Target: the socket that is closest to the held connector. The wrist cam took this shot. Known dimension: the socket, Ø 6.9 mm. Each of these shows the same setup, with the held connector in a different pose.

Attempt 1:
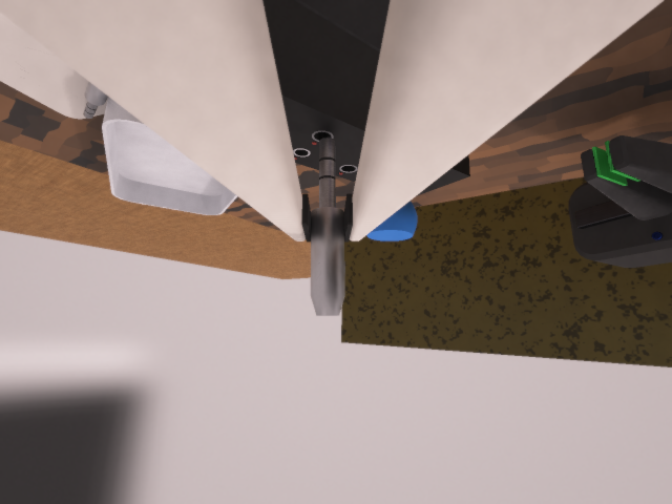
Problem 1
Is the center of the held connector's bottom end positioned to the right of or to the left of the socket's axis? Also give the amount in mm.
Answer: 1.8 mm right

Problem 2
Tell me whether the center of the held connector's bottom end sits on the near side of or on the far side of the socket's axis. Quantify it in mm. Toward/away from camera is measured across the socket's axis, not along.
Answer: 0.9 mm to the near side

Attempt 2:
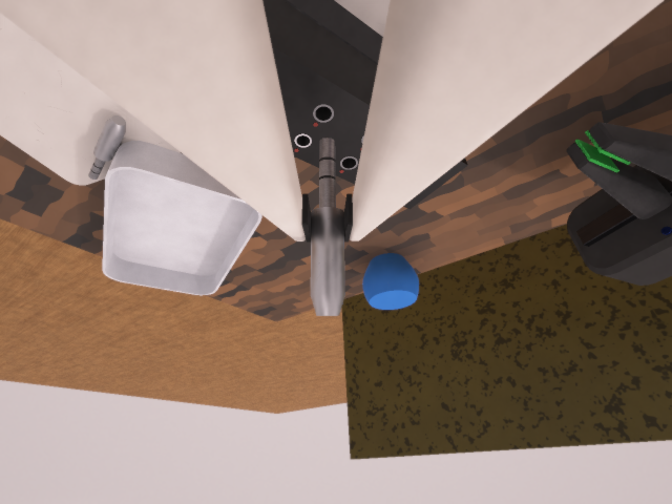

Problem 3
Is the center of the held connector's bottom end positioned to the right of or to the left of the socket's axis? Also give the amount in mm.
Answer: 1.0 mm right

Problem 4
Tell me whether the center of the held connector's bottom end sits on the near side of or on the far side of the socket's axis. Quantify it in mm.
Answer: 0.7 mm to the far side

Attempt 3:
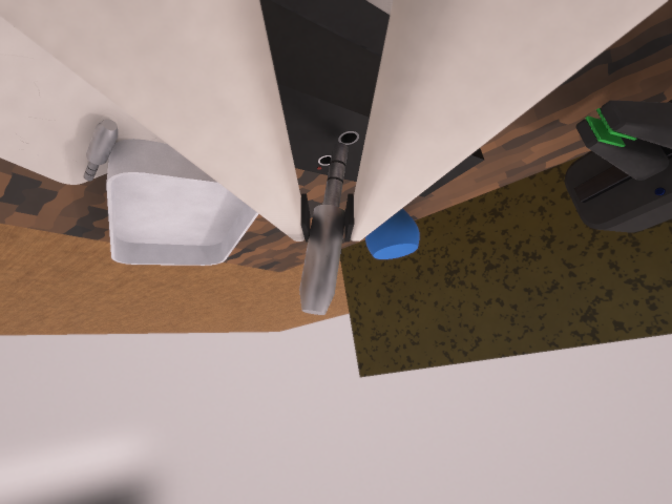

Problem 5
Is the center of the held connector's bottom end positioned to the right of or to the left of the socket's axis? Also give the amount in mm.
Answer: 3.8 mm left

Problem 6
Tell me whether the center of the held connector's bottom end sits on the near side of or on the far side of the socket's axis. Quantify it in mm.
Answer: 0.9 mm to the near side

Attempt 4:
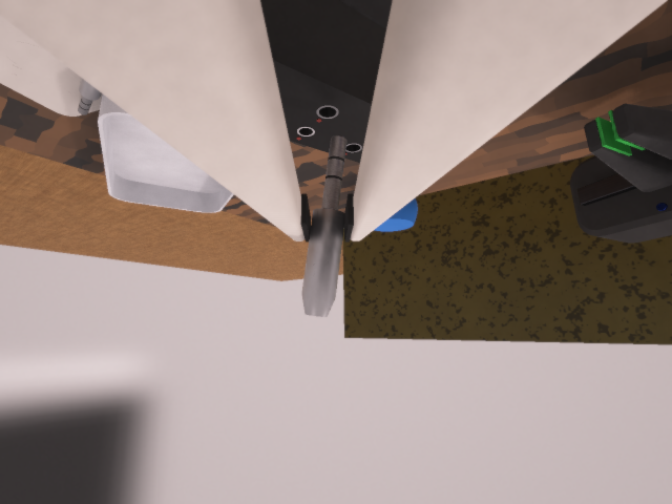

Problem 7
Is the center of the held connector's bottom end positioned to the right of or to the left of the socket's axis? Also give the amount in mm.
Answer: 4.4 mm right

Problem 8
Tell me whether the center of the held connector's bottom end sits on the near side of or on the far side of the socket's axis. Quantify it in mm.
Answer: 0.6 mm to the far side

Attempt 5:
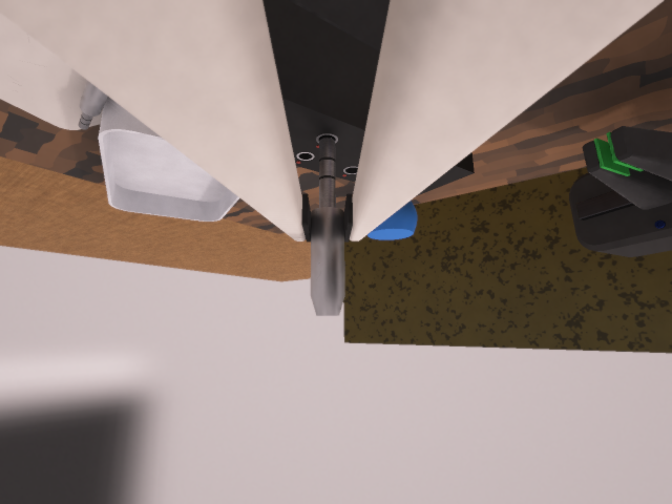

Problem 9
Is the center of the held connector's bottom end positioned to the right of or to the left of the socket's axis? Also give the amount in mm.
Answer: 0.0 mm

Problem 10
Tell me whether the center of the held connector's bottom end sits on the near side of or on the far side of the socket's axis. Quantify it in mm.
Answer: 0.0 mm

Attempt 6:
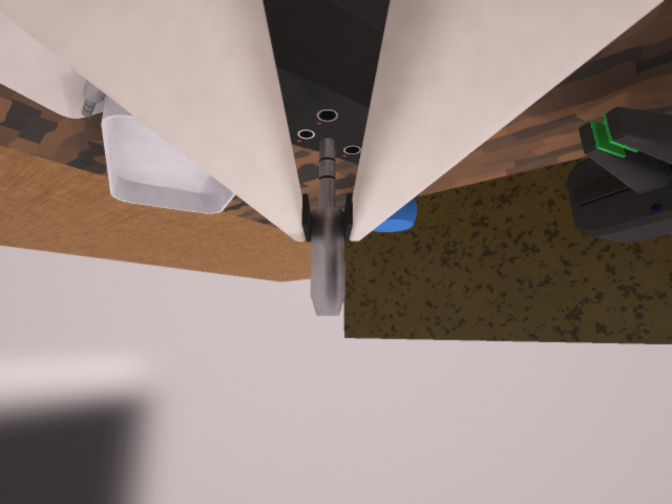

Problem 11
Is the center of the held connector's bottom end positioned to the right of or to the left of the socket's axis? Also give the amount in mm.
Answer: 0.2 mm left

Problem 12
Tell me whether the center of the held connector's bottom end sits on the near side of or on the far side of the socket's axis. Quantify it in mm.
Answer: 0.0 mm

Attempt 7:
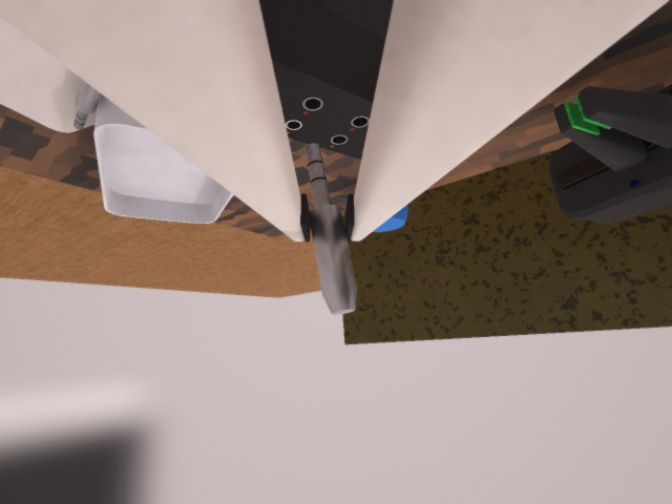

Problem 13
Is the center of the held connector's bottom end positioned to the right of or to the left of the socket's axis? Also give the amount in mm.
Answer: 1.3 mm left

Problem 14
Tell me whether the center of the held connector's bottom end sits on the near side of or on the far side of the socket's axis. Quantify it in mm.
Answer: 0.0 mm
